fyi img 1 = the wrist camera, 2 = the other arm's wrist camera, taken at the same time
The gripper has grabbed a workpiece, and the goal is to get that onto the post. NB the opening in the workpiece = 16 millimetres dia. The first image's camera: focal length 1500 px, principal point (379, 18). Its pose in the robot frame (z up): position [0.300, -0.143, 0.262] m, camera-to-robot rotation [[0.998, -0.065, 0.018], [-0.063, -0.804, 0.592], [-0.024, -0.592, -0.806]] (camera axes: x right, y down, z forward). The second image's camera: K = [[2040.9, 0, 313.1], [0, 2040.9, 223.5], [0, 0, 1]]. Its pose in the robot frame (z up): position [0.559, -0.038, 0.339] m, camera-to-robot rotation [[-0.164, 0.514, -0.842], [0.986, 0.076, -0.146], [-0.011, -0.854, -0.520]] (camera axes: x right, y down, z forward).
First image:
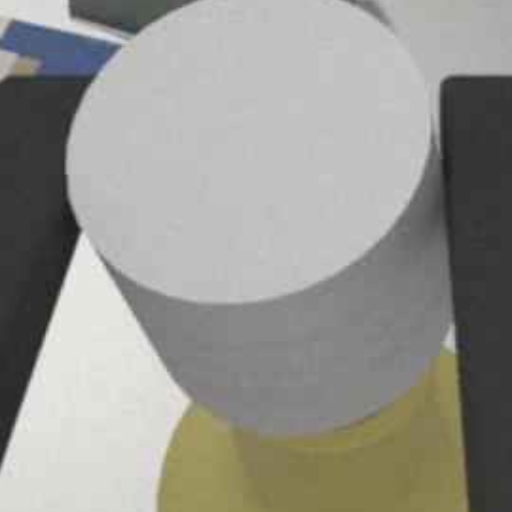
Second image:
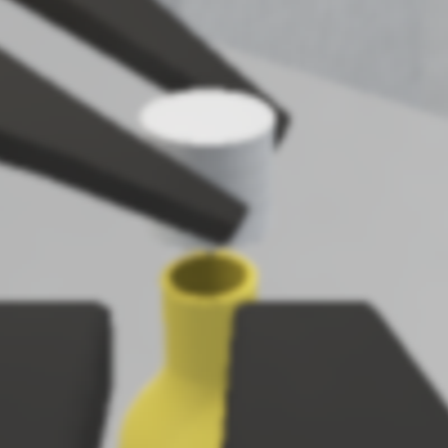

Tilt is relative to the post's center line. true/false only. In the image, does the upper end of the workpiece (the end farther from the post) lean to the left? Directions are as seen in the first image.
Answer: true
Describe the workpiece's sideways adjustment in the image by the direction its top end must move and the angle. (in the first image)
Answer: Right, 6°
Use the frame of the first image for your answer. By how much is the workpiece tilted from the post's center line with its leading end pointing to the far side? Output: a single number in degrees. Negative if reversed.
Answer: -1
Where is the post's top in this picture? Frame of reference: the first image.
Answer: (325, 341)
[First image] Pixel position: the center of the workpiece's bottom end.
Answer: (303, 284)
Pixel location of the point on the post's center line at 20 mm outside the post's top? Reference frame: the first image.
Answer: (306, 196)
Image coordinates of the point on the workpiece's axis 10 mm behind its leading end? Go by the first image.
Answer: (274, 206)
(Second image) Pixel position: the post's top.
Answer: (208, 275)
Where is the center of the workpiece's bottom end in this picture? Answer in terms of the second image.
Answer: (208, 224)
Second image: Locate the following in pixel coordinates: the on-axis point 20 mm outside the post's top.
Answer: (203, 164)
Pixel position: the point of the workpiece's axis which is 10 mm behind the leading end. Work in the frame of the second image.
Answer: (208, 165)
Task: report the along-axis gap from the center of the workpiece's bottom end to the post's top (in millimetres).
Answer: 8.8
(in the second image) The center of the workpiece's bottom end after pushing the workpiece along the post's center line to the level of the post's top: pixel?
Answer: (210, 272)
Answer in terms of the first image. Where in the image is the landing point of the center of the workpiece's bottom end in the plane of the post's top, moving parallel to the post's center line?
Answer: (311, 342)
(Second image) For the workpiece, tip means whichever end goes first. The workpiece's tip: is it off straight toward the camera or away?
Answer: Toward, by 6°.
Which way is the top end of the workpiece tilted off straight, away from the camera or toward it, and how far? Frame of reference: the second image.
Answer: Away from the camera, 6 degrees
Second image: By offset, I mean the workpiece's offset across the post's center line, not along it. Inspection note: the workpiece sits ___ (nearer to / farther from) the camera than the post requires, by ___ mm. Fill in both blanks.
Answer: Farther from, 0.9 mm
